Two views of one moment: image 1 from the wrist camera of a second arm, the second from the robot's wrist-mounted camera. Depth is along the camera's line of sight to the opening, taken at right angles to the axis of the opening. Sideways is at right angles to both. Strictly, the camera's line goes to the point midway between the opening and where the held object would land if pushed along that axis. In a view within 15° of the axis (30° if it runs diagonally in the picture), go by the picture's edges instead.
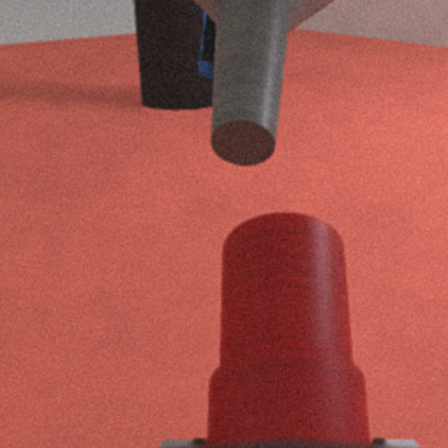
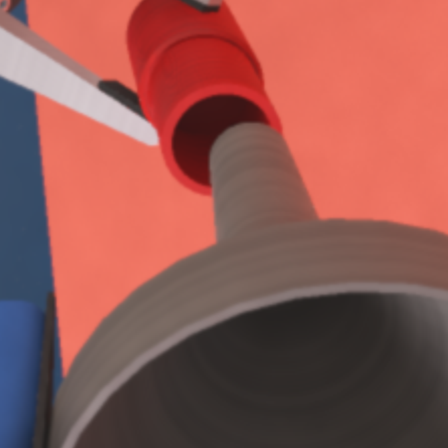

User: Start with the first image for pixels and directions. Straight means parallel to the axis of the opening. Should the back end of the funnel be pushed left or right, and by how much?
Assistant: Left, 3.3°

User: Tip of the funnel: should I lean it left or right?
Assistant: Right.

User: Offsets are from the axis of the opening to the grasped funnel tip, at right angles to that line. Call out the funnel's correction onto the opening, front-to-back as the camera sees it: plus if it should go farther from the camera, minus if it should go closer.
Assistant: +1.7 mm

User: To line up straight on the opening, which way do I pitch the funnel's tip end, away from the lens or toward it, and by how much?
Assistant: Toward the lens, 2.8°

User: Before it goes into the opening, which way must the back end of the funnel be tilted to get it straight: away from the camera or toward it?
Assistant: The back end must be tilted 2.8° away from the camera.

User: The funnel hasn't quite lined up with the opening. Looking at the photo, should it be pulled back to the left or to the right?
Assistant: It should be pulled back to the right.
